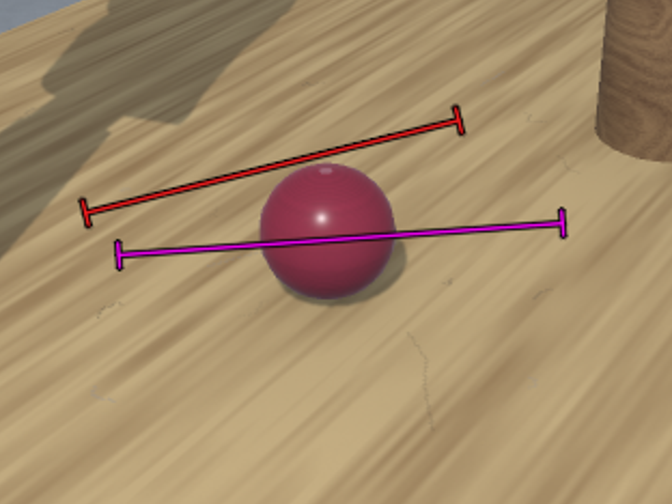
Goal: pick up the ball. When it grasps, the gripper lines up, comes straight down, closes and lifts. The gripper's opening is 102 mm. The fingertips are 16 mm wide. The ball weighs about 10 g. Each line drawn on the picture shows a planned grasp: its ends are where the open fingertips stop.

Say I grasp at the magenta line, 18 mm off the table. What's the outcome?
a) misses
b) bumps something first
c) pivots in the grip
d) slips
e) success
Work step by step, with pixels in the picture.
Open fingertips: (118, 255) and (562, 223)
Way in: clear.
The fingers overlap it by 14 mm from their tips.
Width at the pads: 30 mm
Once gripped, the pads press on it about 10° from head-on.
Weight: about 10 g
Center of mass: (327, 231), 7 mm horizontally from the middle of where it's gripped
The pads can hold that.
Answer: e
